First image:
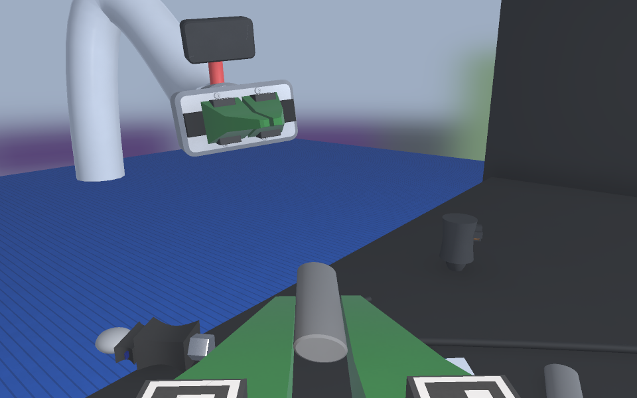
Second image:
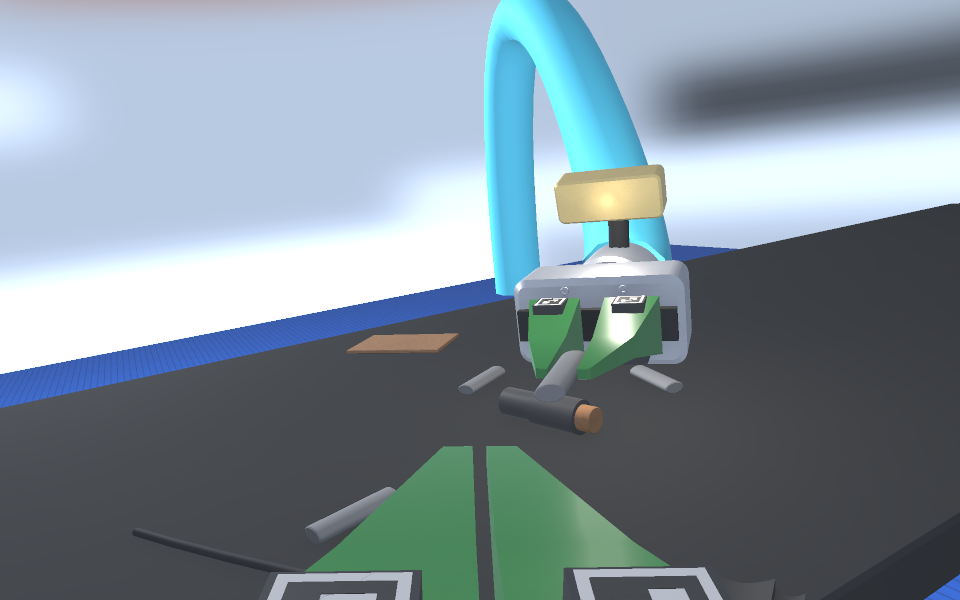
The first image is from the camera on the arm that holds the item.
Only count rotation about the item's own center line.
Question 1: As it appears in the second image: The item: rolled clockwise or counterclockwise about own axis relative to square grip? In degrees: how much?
Counterclockwise, 9°
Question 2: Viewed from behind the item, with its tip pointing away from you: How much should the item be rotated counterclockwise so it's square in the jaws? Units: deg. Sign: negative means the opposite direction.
9
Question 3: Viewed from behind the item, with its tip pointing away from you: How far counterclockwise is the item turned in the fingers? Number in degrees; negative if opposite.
-9
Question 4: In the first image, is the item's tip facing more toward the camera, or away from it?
Away
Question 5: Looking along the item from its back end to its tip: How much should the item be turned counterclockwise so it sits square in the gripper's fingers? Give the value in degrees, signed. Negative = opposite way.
9
